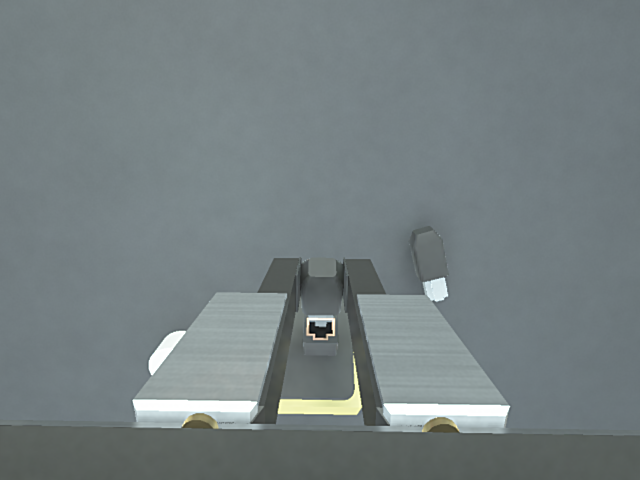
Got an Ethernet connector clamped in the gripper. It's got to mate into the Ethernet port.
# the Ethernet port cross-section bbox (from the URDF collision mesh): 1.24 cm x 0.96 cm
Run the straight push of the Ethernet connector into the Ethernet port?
Yes. It's lined up and straight, so push it straight in.
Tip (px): (320, 315)
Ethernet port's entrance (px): (320, 326)
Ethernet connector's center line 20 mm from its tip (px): (321, 296)
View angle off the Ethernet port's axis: 21°
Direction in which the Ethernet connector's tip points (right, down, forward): [-0.01, 0.60, 0.80]
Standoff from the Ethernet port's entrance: 14.3 mm
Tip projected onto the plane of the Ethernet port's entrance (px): (320, 326)
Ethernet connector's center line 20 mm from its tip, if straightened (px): (321, 296)
